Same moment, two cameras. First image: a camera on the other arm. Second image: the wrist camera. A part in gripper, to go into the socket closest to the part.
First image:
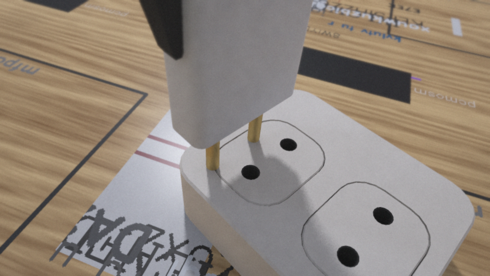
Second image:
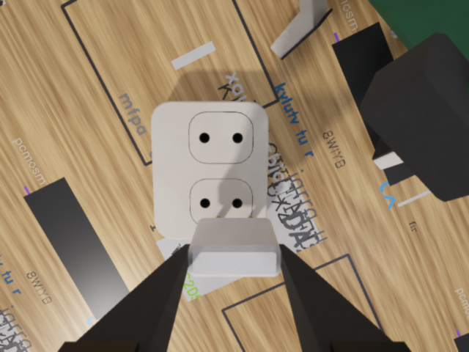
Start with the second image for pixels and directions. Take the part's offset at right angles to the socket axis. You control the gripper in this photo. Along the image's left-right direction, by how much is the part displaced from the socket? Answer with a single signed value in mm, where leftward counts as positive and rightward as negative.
-8.5 mm
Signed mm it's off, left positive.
-8.5 mm
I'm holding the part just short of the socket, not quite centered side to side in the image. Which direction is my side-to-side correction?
Leftward.
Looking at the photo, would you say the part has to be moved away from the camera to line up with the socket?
No
